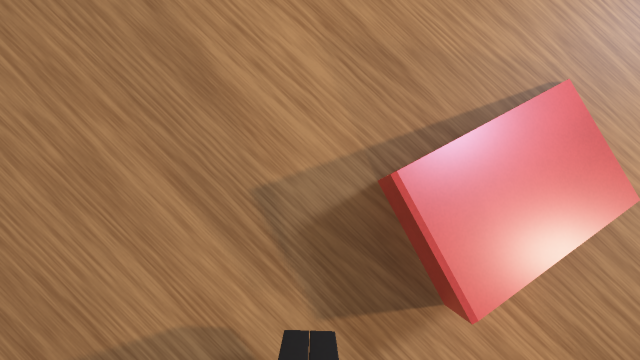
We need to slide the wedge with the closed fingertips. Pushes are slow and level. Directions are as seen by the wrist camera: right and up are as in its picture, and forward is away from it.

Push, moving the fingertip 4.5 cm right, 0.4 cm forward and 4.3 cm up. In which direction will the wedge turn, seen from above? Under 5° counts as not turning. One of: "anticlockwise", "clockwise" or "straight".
clockwise

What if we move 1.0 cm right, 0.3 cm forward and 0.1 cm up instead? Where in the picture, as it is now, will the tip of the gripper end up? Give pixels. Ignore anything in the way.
(343, 343)

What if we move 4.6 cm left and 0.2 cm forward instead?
(149, 349)
